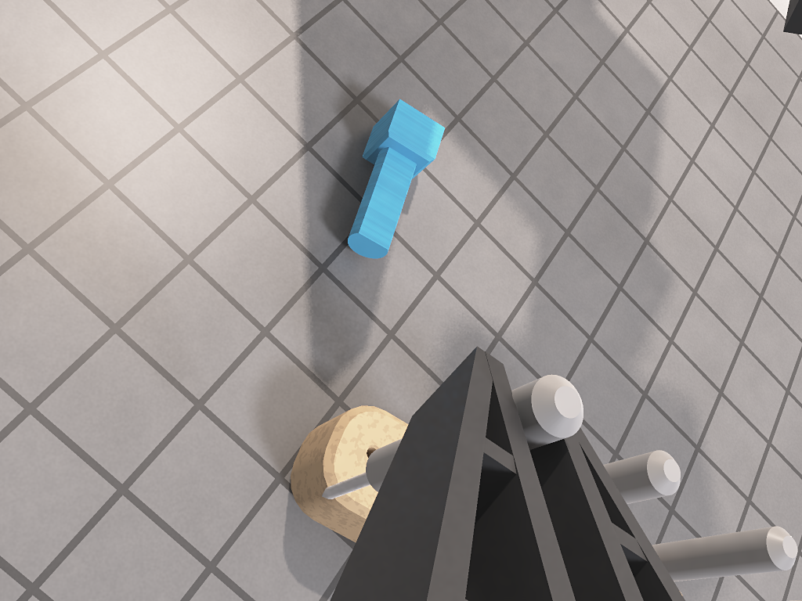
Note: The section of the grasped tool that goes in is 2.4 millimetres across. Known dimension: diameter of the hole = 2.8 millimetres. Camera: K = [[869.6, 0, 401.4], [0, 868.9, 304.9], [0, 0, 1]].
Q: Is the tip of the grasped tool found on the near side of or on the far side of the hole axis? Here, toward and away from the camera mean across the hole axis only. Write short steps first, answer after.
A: Tip at (322, 495), hole at (373, 453)
Gap along the axis ≈ 11.7 mm
Pushed straight in, it lands at (298, 504)
Its miss has a component of 88.0 px to the near side
Scale that way ≈ 4.2 px/mm
Offset = 88.0 / 4.2 = 21.0 mm
Answer: Near side
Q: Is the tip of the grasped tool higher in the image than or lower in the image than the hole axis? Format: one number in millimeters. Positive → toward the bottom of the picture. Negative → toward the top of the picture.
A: 4.4
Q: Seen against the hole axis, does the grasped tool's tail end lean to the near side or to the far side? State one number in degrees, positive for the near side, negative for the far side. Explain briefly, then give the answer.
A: Tip at (322, 495)
50 mm back along its center line: (456, 444)
If it were straight, that would be at (466, 443)
The difference has a component of 9.5 px to the near side
At about 5.46 px/mm, that's 9.5 / 5.46 = 1.7 mm
Its tail end leans asin(1.7 / 50) = 2° that way, so its tip points to the far side
Answer: 2
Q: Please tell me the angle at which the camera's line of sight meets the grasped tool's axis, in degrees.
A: 25°
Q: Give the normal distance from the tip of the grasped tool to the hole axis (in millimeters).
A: 21.4 mm
